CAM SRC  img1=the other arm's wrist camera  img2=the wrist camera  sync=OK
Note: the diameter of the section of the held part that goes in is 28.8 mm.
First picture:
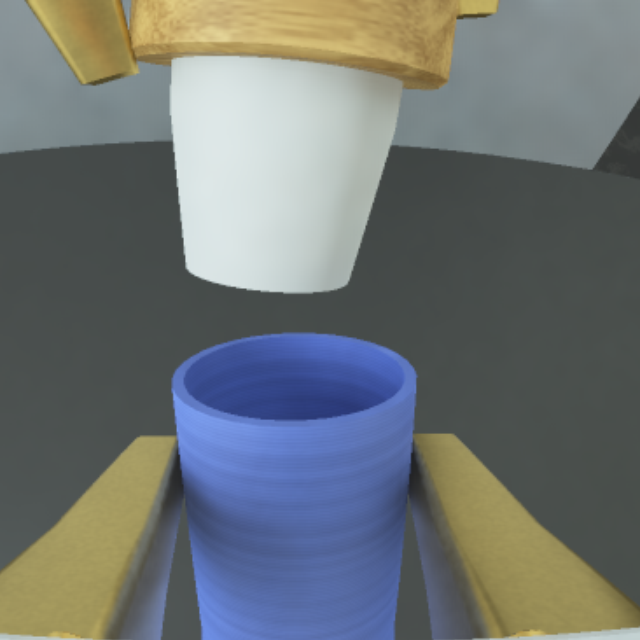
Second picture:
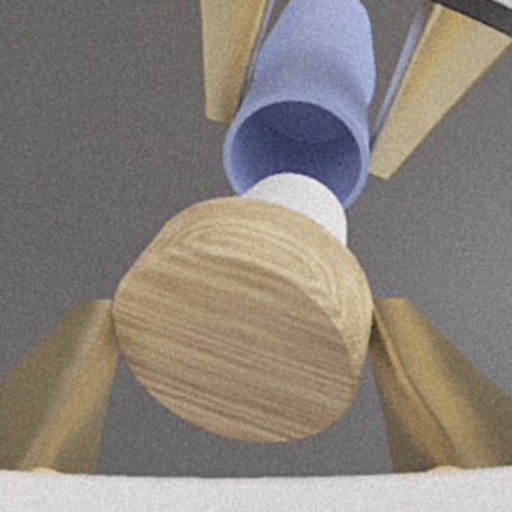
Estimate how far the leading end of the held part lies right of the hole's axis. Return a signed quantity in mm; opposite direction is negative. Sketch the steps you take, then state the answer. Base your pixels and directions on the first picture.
Tip at (267, 270), hole at (294, 371)
Gap along the axis ≈ 12.2 mm
Pushed straight in, it lands at (270, 353)
Its miss has a component of 22.6 px left
Scale that way ≈ 7.29 px/mm
Offset = 22.6 / 7.29 = 3.1 mm
So: -3.1
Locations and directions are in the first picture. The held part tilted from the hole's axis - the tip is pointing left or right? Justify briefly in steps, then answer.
Tip at (267, 270)
30 mm back along its center line: (289, 50)
If it were straight, that would be at (258, 49)
The difference has a component of 30.7 px right
At about 7.95 px/mm, that's 30.7 / 7.95 = 3.9 mm
Its tail end leans asin(3.9 / 30) = 7° that way, so its tip points left
So: Left
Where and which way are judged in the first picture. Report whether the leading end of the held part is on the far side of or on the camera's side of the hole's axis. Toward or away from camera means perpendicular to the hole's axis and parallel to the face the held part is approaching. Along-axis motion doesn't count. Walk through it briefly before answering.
The first picture: tip at (267, 270), hole at (294, 371)
The second picture: tip at (293, 221), hole at (295, 161)
Let g be the gap along the axis, d the offset away from the first picture's camera, and s the offset to the right in the first picture
s ≈ -3.1 mm
In the first picture it looks 14.1 mm out along the axis: 0.93 g + 0.37 d + 0.01 s = 14.1
In the second picture it looks 12.4 mm out along the axis: 0.45 g + 0.89 d - 0.07 s = 12.4
Solving: g = 12.2 mm, d = 7.5 mm
So: Far side
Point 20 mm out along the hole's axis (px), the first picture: (290, 221)
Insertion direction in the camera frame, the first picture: [0.04, 0.86, 0.51]
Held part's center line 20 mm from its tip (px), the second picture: (268, 274)
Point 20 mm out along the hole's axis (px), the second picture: (284, 207)
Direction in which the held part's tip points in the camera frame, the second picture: [0.32, -0.63, 0.70]
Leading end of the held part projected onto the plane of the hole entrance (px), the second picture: (299, 193)
